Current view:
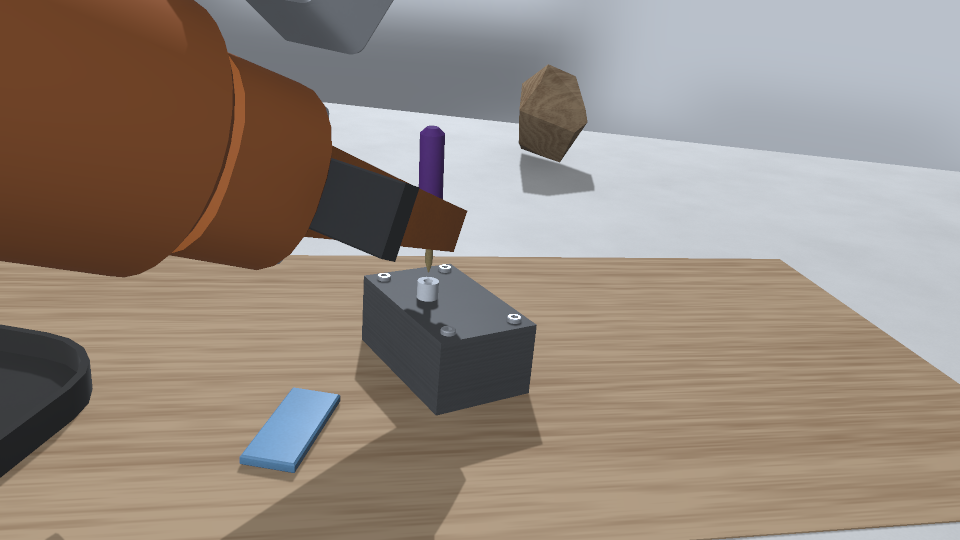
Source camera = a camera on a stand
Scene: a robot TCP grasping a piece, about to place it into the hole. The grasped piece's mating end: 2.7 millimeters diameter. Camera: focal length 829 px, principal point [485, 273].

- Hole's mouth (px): [428, 280]
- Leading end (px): [428, 272]
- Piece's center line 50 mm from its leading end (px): [432, 132]
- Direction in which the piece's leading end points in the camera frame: [-0.05, 0.91, 0.42]
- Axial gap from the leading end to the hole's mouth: 1.4 mm

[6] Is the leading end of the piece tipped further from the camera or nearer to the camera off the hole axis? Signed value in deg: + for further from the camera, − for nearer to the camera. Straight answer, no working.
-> 3

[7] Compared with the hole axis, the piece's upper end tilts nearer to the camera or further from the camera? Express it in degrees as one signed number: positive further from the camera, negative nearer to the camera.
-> -3

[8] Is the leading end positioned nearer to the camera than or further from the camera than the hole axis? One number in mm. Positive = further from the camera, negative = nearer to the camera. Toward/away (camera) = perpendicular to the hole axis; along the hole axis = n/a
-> 4.2

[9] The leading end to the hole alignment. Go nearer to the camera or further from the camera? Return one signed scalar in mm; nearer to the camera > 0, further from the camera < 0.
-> 4.2

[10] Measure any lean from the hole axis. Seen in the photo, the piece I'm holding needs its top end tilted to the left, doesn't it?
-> No

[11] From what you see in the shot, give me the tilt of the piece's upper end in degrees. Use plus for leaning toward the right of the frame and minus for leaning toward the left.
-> -2°
